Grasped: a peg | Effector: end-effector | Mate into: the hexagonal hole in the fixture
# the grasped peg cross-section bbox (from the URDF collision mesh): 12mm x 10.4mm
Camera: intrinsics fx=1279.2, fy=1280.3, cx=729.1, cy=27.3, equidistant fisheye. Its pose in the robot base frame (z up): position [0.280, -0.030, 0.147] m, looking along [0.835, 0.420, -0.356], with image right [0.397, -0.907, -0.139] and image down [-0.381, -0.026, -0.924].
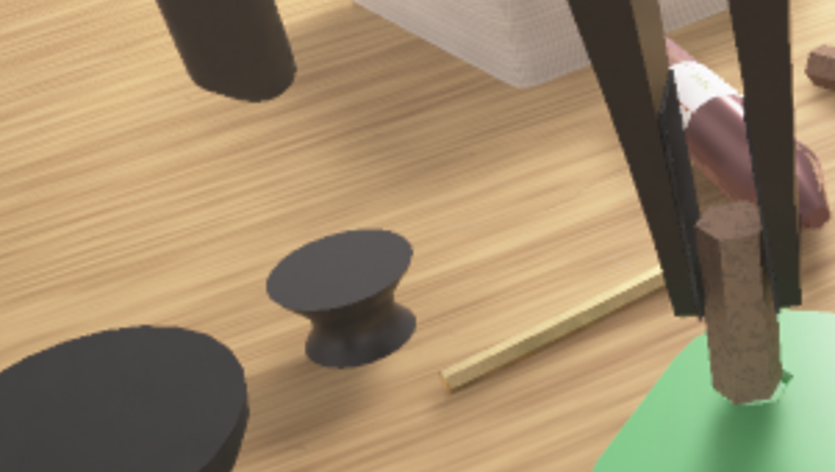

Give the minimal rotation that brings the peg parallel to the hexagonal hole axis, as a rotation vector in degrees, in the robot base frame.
[-4, 0, 0]
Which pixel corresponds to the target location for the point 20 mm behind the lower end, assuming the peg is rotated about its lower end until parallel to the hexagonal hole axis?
(731, 284)
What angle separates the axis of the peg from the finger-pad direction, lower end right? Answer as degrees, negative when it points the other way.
-4.1
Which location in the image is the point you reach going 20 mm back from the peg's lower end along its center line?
(738, 285)
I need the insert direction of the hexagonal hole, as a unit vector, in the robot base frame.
[0.00, 0.00, -1.00]
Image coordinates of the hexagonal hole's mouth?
(753, 383)
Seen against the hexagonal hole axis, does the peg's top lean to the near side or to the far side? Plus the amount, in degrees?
2.1° to the near side
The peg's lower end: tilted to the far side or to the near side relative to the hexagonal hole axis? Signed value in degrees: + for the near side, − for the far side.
-2.1
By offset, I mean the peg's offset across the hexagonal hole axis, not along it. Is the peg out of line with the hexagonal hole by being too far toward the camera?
Yes
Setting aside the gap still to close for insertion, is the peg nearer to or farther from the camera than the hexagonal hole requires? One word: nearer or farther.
nearer
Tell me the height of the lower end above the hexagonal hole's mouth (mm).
2.8
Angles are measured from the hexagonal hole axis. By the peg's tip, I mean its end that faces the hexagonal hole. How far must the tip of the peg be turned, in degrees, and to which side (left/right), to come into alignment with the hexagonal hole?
3.4 degrees, right
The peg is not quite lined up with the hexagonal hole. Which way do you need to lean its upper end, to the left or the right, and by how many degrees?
To the left, 3.4°
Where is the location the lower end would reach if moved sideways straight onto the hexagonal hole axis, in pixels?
(751, 370)
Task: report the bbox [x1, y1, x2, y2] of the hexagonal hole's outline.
[720, 363, 787, 403]
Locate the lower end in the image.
(747, 382)
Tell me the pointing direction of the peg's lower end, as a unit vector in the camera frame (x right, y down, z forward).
[0.08, 0.92, 0.39]
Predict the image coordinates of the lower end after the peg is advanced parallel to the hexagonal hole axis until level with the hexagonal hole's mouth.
(749, 395)
